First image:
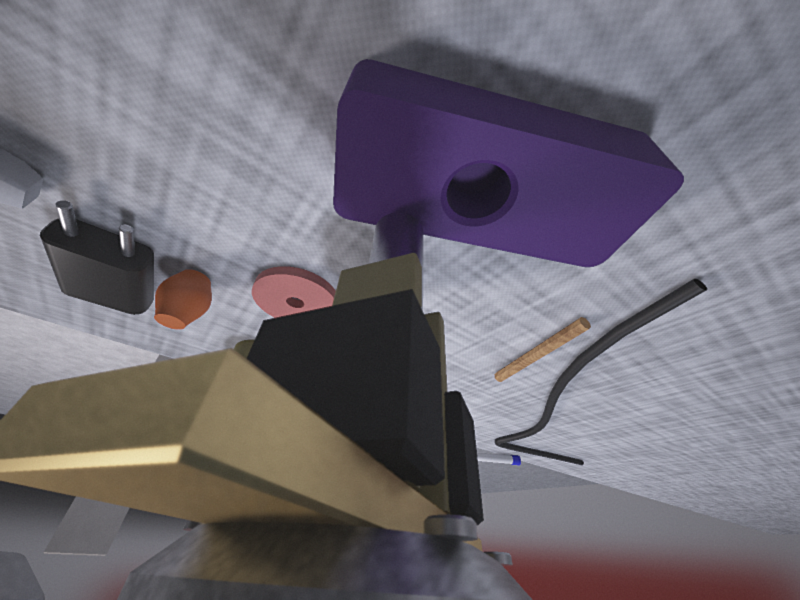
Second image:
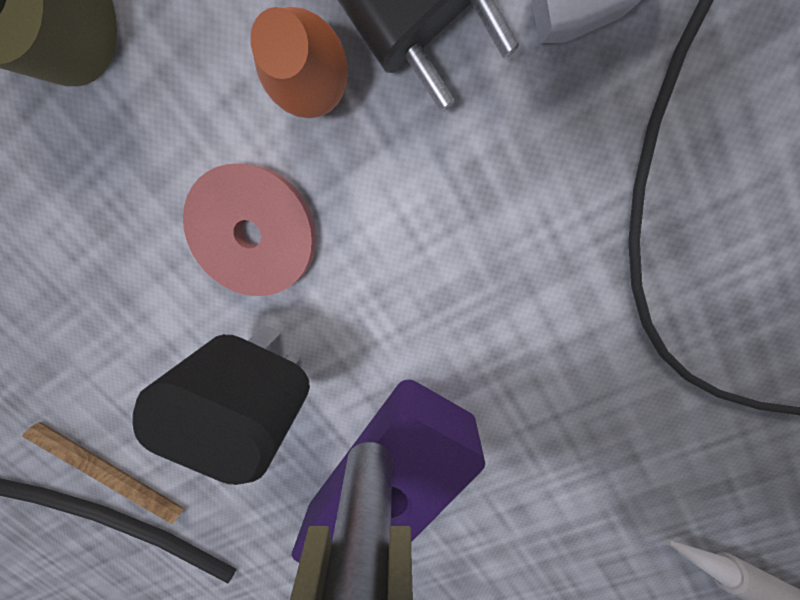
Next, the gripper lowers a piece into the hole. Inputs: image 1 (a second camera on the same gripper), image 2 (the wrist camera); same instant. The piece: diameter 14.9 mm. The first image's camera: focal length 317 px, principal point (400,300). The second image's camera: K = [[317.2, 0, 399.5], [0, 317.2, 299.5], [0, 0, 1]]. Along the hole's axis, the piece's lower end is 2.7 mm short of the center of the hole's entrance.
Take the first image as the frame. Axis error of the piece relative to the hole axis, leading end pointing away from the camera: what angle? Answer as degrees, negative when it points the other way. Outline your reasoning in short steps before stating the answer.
If it were straight, the piece would be seen about 40° from end-on
It's seen about 36° from end-on
Its rear end leans 40 - 36 = 4° toward the camera, so its leading end points away from the camera
So: 4

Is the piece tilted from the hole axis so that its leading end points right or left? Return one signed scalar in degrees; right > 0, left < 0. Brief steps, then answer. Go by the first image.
Leading end at (399,233)
10 mm back along its center line: (397,255)
If it were straight, that would be at (397,257)
The difference has a component of 0.4 px right
At about 3.5 px/mm, that's 0.4 / 3.5 = 0.1 mm
Its rear end leans asin(0.1 / 10) = 1° that way, so its leading end points left
So: -1

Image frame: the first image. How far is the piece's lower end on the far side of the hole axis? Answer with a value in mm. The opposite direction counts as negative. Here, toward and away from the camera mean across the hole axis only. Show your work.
The first image: leading end at (399,233), hole at (478,196)
The second image: leading end at (370,459), hole at (383,505)
Let g be the gap along the axis, d the offset away from the first image's camera, and s the offset to the right in the first image
s ≈ -23.0 mm
In the first image it looks 5.3 mm out along the axis: 0.57 g + 0.8 d + 0.17 s = 5.3
In the second image it looks -12.4 mm out along the axis: 0.8 g - 0.08 d + 0.59 s = -12.4
Solving: g = 2.4 mm, d = 9.8 mm
So: 9.8
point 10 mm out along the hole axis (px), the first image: (482,219)
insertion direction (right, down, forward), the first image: [0.06, -0.79, 0.61]
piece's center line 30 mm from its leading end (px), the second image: (359,561)
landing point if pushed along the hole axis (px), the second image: (371,453)
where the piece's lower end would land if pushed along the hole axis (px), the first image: (399,228)
